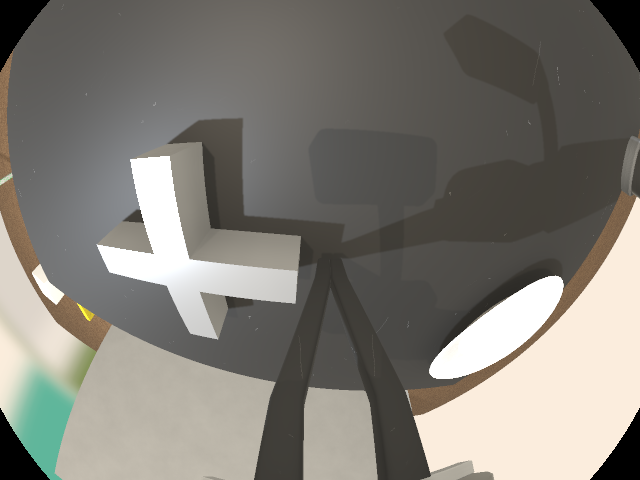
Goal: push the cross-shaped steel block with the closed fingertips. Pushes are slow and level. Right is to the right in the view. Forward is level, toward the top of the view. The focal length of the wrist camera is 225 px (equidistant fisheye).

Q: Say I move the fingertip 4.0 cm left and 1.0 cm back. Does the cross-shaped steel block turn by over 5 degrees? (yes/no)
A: yes

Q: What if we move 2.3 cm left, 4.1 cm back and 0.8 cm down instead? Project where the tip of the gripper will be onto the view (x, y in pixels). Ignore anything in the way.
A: (297, 299)
